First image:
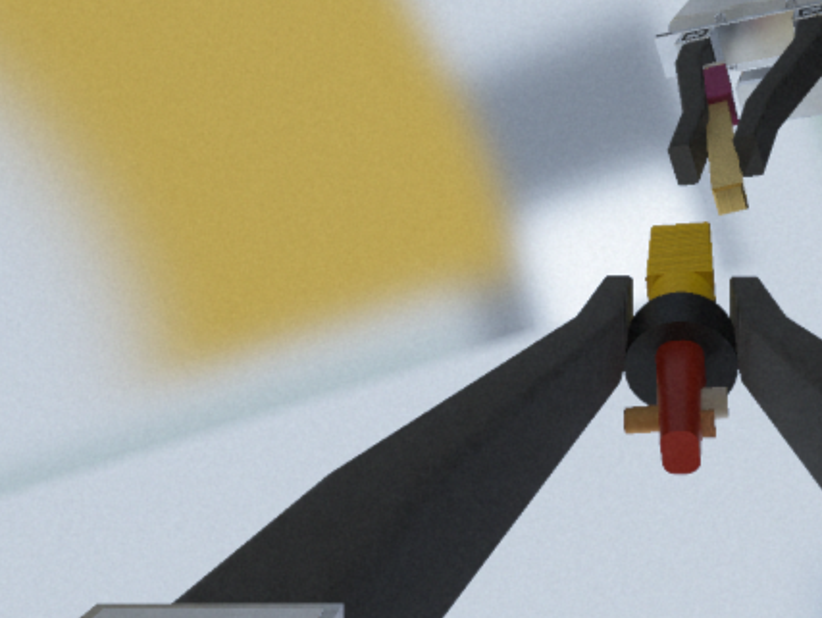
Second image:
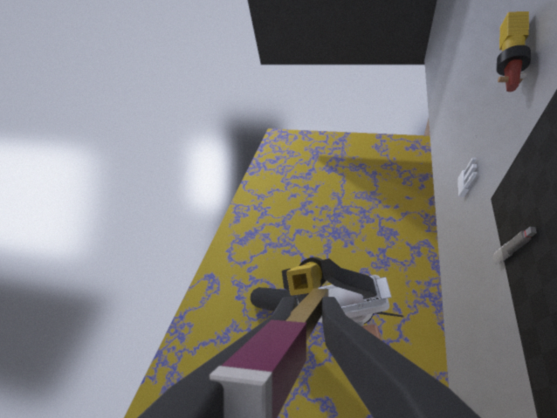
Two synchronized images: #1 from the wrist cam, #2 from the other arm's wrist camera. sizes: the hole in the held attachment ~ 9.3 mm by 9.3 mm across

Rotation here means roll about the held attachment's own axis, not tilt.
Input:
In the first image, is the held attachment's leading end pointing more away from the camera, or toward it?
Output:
away
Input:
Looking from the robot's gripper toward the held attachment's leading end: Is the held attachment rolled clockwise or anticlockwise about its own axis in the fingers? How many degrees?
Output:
4.8° anticlockwise
